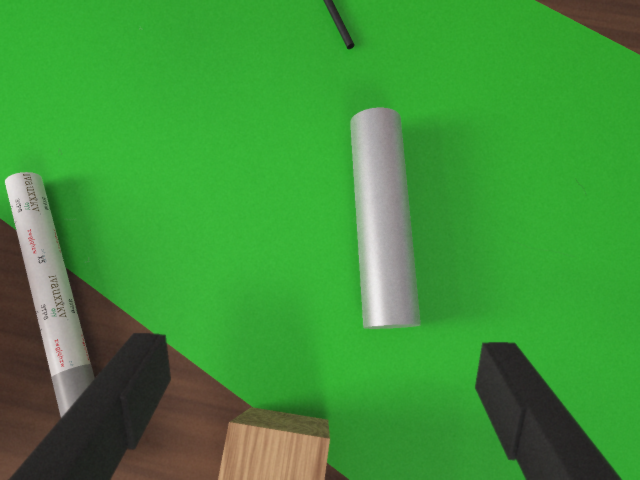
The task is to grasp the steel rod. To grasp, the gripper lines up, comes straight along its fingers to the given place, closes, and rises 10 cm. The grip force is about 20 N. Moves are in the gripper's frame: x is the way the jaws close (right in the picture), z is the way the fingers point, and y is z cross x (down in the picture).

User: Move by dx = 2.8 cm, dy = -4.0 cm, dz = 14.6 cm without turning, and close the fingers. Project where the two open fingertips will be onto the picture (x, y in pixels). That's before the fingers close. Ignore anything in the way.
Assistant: (315, 116) and (454, 119)

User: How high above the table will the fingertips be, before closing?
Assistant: 2.0 cm

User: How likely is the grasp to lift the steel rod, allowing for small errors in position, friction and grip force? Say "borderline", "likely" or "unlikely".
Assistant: borderline

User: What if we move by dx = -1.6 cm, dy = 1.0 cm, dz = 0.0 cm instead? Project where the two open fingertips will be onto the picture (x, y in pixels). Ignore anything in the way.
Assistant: (106, 390) and (404, 398)

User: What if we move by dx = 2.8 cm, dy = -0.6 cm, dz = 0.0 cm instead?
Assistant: (291, 335) and (609, 343)

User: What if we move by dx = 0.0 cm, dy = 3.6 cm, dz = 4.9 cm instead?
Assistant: (226, 362) and (422, 367)

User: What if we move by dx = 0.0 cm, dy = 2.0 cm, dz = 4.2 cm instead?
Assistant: (216, 333) and (427, 339)
